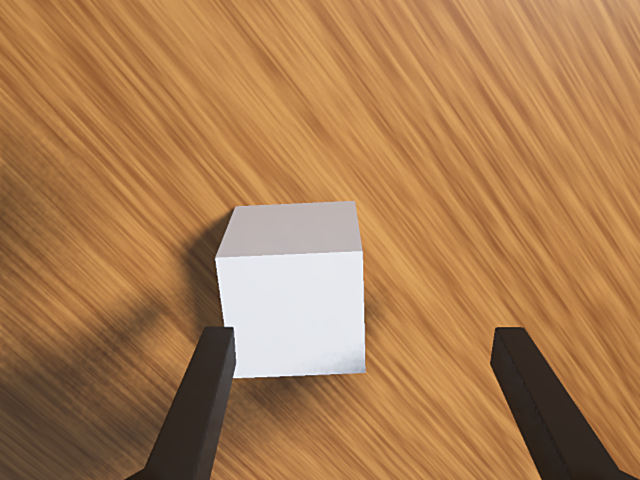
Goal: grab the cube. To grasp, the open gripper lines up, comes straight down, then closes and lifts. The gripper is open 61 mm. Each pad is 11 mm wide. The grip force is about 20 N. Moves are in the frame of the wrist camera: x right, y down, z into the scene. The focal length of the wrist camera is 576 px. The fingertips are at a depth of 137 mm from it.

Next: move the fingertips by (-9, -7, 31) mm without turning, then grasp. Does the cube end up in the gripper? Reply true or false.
true
